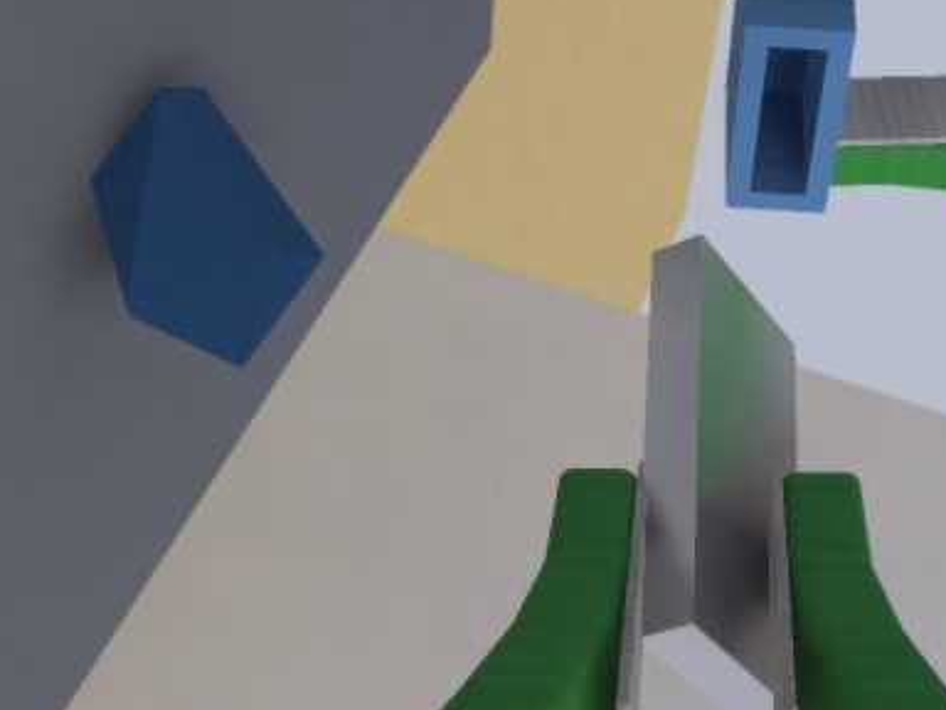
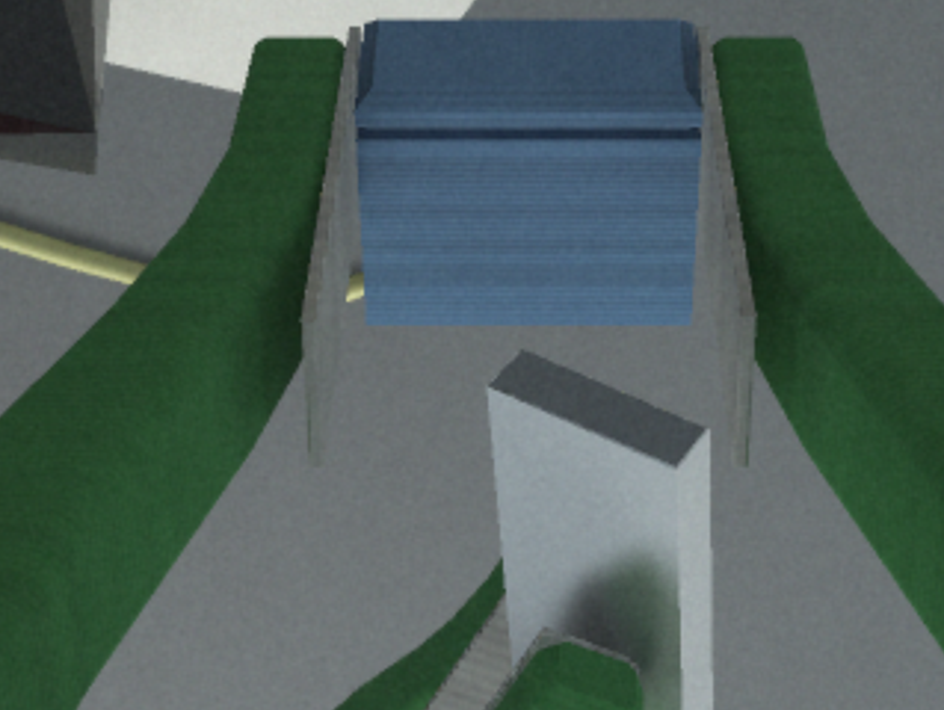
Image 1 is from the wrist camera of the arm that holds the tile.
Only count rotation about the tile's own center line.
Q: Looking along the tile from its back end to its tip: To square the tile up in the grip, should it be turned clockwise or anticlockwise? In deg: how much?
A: 30 deg clockwise
